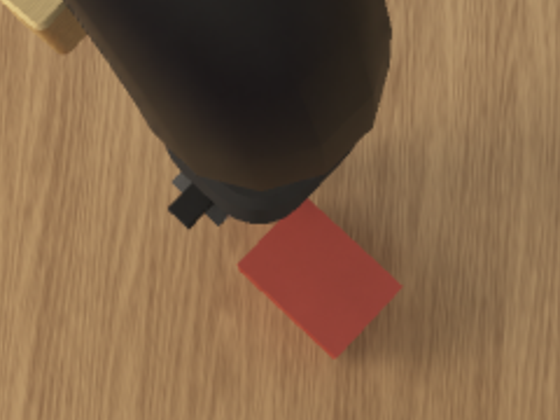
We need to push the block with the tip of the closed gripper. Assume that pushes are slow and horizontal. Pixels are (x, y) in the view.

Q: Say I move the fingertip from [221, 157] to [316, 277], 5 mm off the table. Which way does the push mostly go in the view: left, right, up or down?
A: down

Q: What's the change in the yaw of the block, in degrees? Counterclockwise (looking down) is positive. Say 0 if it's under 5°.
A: 0
